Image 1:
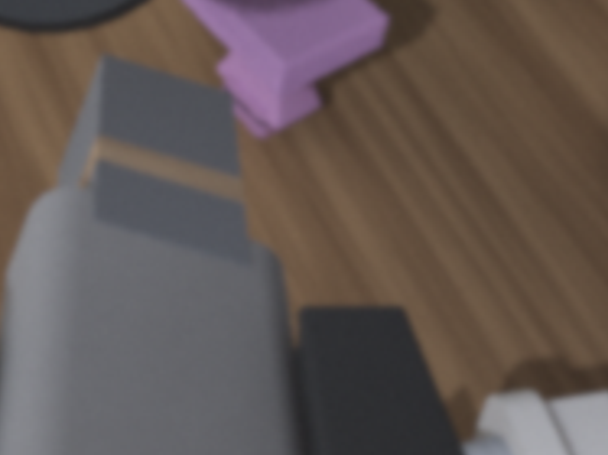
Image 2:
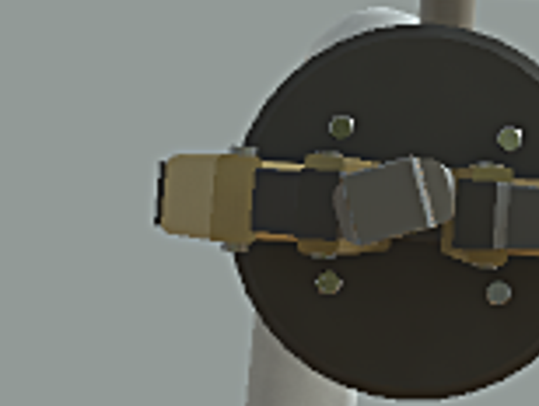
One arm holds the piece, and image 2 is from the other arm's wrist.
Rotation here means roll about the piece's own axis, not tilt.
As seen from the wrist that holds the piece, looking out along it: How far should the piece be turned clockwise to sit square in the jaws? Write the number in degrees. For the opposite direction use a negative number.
-19
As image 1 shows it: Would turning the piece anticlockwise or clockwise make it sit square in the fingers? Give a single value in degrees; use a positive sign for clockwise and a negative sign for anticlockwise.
-19
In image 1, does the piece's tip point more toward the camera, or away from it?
away
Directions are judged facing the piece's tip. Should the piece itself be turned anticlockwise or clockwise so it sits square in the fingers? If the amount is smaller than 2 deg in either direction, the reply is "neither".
clockwise
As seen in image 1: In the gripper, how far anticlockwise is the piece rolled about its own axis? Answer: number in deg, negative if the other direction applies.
-19
